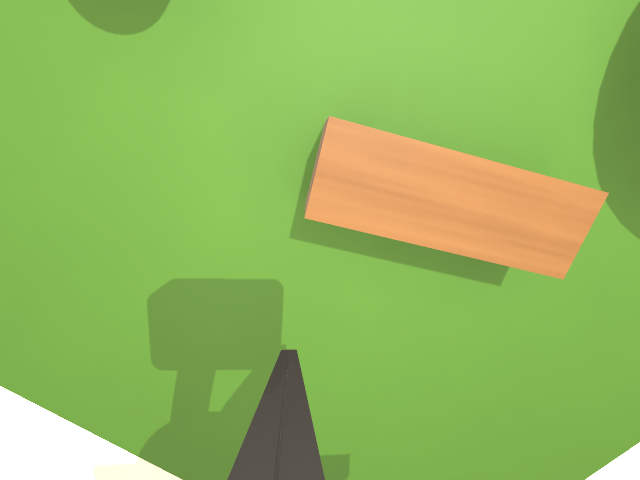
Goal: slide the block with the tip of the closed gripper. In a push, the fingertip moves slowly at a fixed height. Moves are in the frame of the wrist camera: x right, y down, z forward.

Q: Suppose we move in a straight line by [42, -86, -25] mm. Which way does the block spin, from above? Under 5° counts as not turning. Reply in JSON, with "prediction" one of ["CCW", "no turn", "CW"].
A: {"prediction": "CW"}
